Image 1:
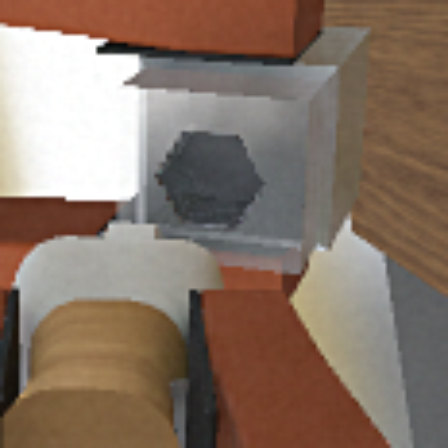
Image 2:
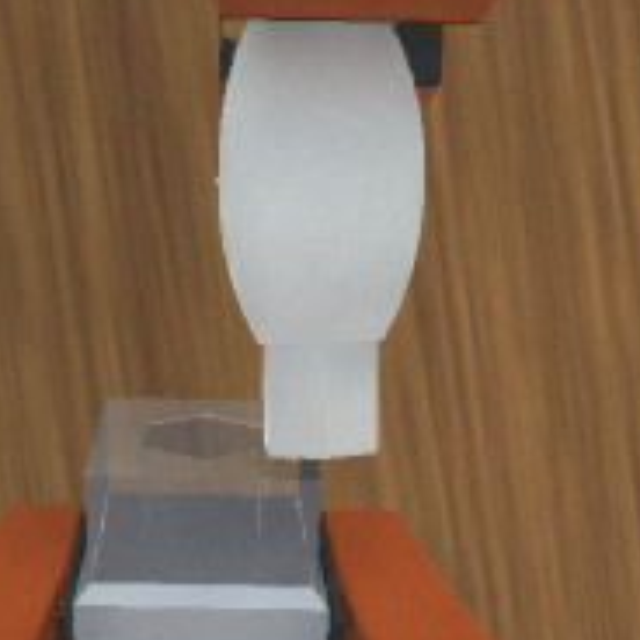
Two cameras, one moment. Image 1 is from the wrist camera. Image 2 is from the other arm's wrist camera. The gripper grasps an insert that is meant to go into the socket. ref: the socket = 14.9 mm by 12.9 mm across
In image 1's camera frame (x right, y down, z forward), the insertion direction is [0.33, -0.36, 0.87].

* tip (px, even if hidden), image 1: (132, 259)
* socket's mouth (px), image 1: (209, 180)
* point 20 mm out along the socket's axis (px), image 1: (168, 226)
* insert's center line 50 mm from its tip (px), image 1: (101, 401)
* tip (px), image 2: (319, 452)
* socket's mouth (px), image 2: (204, 435)
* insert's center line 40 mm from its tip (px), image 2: (311, 42)
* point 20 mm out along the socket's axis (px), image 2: (207, 254)
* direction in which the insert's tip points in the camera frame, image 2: [0.04, 0.98, 0.19]
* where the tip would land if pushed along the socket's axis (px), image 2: (318, 469)
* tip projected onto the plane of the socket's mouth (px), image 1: (137, 255)
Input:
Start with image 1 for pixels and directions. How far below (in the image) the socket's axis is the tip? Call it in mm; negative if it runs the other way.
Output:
12.1
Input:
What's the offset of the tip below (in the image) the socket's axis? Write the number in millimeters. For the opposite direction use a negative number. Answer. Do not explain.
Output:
12.1
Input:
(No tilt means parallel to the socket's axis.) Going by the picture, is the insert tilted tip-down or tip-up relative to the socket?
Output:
tip-down
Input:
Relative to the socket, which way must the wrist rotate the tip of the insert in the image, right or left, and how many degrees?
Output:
Right, 14 degrees
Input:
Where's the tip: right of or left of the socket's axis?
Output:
left
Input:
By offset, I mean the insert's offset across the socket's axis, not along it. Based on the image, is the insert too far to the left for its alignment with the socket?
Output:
Yes
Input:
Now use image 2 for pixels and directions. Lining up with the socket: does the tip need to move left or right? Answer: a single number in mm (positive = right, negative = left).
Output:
-12.5
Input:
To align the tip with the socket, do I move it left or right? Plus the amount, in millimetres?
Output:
left, 12.5 mm
